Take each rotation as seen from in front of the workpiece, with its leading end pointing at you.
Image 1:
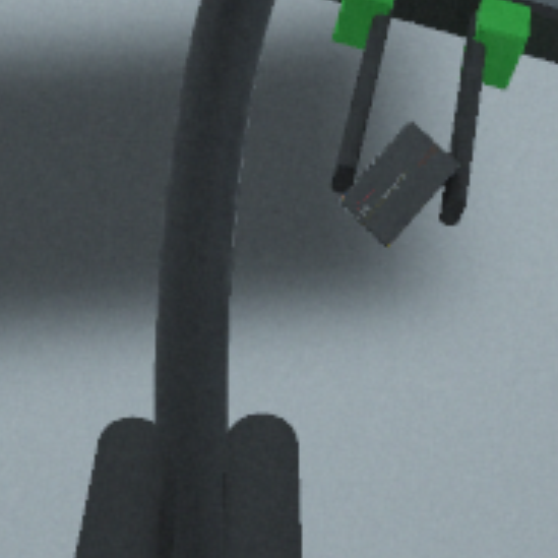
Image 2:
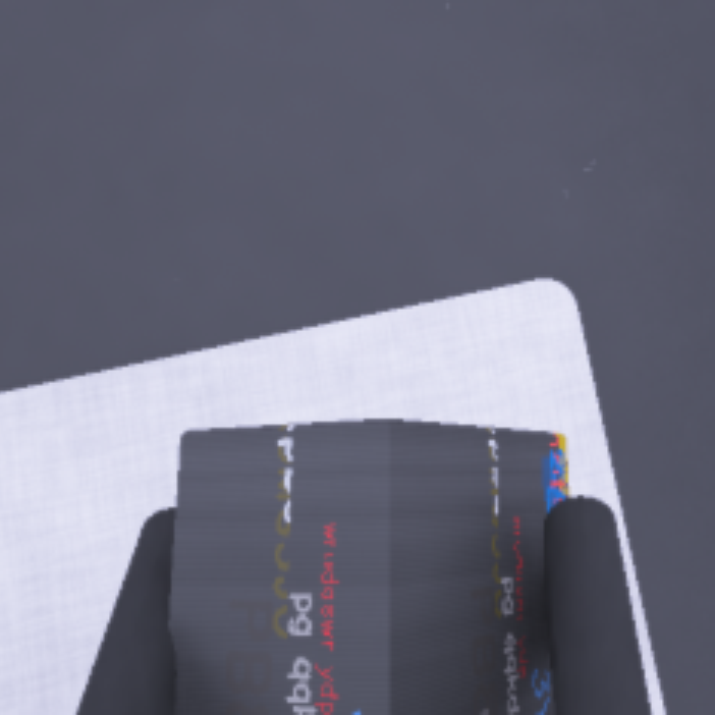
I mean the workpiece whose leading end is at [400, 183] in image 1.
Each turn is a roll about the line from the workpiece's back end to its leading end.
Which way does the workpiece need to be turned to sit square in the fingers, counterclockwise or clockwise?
Counterclockwise
